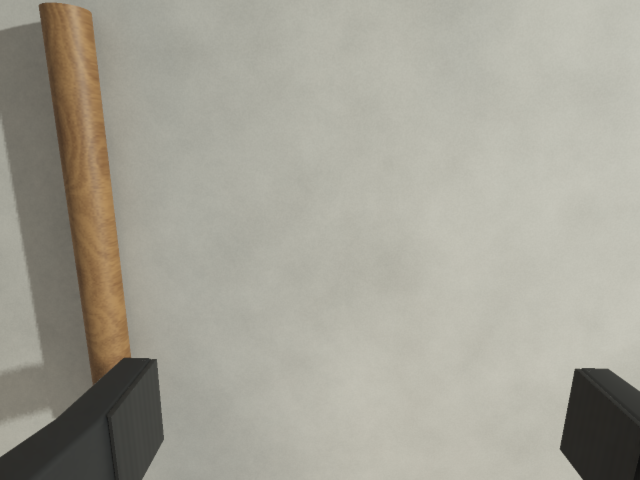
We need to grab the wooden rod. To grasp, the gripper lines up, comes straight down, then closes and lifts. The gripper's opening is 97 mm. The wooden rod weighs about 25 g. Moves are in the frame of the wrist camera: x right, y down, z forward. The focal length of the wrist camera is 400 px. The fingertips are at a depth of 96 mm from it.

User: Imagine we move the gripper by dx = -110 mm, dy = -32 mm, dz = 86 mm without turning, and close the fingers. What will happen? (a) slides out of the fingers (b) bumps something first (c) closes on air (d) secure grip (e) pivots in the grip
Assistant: d

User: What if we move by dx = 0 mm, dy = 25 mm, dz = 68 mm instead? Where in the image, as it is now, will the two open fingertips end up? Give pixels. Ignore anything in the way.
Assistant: (227, 394) and (463, 400)

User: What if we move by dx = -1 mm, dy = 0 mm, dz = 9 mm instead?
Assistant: (172, 385) and (541, 394)
